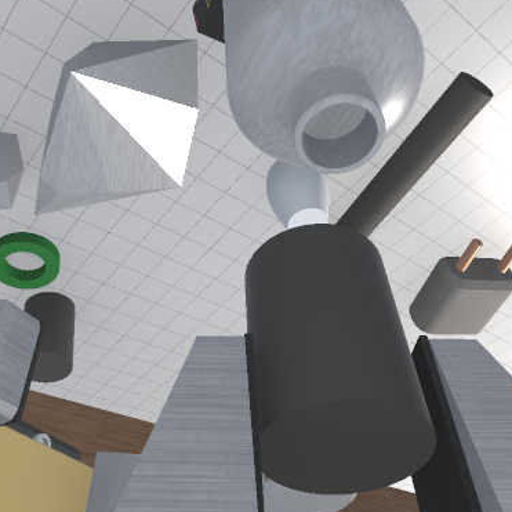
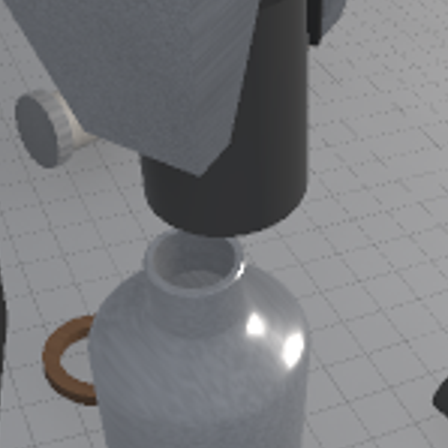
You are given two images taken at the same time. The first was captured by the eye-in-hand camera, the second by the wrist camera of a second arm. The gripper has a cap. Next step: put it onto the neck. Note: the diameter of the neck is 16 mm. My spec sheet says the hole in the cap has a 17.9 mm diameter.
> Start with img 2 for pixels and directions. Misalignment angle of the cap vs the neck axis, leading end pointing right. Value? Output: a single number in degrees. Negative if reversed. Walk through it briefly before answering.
Leading end at (225, 182)
10 mm back along its center line: (221, 120)
If it were straight, that would be at (223, 120)
The difference has a component of 2.0 px left
At about 8.1 px/mm, that's 2.0 / 8.1 = 0.2 mm
Its tail end leans asin(0.2 / 10) = 1° that way, so its leading end points right
Answer: +1
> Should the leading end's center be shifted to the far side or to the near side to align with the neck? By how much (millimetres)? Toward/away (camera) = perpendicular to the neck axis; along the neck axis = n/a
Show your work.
Img 2: leading end at (225, 182), neck at (194, 257)
Img 1: leading end at (312, 275), neck at (339, 137)
Let g be the gap along the axis, d the offset away from img 2's camera, and s the offset to the right in img 2
s ≈ 5.0 mm
In img 2 it looks 9.5 mm out along the axis: 0.7 g + 0.71 d - 0.02 s = 9.5
In img 1 it looks -9.6 mm across the axis (right is positive): 0.99 d + 0.17 s = -9.6
Solving: g = 24.4 mm, d = -10.6 mm
Answer: 10.6 mm to the far side
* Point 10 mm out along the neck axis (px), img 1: (348, 170)
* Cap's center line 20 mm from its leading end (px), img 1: (330, 379)
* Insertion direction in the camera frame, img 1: [0.01, -0.70, 0.72]
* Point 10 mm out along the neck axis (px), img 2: (191, 210)
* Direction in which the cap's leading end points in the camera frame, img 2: [0.12, 0.79, 0.60]
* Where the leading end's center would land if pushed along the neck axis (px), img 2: (229, 307)
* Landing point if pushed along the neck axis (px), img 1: (296, 183)
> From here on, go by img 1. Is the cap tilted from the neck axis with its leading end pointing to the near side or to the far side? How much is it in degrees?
1° to the far side
